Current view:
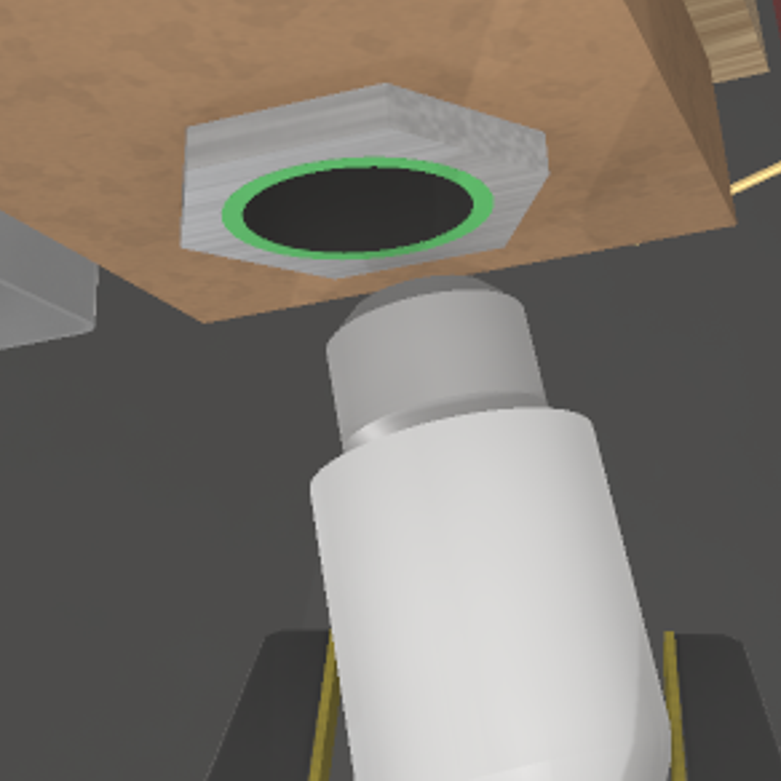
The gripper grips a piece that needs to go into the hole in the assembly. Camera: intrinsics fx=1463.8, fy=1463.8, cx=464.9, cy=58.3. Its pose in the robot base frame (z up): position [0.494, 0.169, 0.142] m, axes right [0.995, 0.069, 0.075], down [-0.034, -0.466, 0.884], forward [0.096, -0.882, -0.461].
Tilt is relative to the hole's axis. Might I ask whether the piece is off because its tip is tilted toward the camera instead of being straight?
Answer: No

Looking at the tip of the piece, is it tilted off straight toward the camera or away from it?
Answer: Away

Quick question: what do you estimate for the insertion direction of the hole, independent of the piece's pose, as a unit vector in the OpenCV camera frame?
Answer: [-0.07, -0.88, 0.46]

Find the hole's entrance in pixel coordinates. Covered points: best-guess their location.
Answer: (358,212)

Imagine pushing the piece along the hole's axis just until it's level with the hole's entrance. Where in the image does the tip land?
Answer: (419,282)

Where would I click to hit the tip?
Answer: (420,305)

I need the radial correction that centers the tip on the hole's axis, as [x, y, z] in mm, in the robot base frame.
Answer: [-5.4, 17.2, 0.0]

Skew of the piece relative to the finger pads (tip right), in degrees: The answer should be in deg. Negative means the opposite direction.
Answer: -13.1

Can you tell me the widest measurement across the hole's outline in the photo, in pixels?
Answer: 231

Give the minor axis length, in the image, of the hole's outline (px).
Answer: 86

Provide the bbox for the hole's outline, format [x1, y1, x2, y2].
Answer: [242, 166, 473, 252]

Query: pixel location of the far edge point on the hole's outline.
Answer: (362,252)

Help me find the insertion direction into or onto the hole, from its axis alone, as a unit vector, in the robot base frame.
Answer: [0.00, 0.00, -1.00]

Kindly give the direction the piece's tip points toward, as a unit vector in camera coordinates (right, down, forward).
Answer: [-0.21, -0.84, 0.51]

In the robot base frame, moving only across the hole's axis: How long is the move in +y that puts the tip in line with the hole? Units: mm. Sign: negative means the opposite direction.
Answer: 17

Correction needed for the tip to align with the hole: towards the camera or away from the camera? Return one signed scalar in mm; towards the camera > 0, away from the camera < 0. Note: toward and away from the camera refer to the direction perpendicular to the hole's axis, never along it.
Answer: 17

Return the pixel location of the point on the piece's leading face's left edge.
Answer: (351,318)
